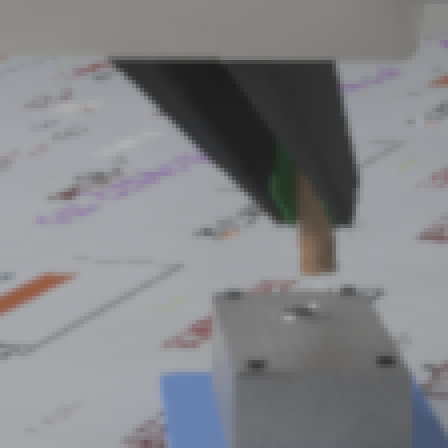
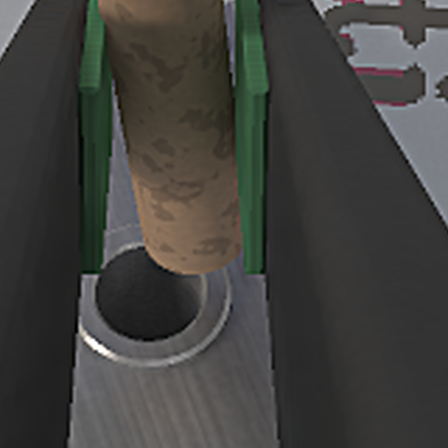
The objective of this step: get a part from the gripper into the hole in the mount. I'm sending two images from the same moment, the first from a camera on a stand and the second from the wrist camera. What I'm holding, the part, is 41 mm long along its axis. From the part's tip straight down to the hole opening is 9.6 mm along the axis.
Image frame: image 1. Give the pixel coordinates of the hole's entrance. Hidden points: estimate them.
(302, 310)
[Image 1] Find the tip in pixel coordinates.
(319, 273)
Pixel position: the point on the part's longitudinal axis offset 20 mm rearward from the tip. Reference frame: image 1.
(313, 191)
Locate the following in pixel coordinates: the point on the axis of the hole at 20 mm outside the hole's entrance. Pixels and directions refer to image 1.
(303, 230)
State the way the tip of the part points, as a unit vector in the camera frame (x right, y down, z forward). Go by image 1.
[0.09, 0.98, 0.20]
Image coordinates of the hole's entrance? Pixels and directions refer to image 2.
(149, 290)
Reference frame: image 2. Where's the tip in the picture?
(195, 230)
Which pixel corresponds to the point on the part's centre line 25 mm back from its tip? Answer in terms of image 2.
(165, 32)
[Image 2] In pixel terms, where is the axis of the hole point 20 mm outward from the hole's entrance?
(146, 165)
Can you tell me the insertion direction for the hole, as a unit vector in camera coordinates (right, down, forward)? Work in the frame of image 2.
[0.00, 0.59, 0.80]
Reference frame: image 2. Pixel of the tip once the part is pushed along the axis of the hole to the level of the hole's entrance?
(194, 286)
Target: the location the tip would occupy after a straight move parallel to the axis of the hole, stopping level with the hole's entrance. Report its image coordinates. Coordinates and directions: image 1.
(319, 311)
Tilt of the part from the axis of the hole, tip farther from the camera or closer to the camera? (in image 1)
closer
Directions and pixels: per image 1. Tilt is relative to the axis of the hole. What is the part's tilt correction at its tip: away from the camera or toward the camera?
The tip needs 6° away from the camera.
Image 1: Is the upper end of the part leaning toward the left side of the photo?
Yes
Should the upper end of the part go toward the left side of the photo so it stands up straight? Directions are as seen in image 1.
No
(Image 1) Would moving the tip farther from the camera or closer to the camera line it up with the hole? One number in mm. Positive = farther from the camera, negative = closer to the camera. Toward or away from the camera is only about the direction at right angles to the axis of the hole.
0.5
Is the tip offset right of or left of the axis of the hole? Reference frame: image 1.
right
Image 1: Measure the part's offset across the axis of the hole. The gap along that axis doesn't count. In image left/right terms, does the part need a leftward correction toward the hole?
Yes
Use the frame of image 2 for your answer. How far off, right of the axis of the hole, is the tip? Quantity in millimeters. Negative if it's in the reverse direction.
4.0
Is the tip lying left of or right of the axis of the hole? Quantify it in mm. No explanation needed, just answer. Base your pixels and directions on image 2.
right, 4.0 mm
